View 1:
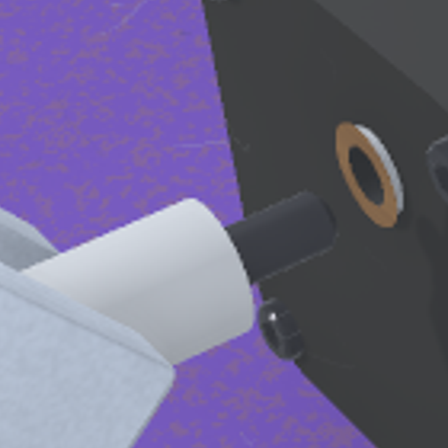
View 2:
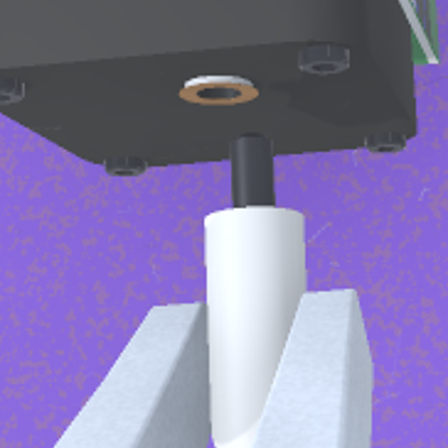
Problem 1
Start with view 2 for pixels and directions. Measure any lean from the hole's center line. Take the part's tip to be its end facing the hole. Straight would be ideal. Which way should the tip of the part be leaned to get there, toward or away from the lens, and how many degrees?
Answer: Toward the lens, 2°
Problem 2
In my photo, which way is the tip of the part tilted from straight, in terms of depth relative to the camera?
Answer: Away from the camera
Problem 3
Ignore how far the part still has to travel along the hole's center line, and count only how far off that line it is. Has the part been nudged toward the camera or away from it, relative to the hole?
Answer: Toward it
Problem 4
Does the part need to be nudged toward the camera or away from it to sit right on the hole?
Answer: Away from it
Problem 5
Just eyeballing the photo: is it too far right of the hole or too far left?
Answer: It's too far right.
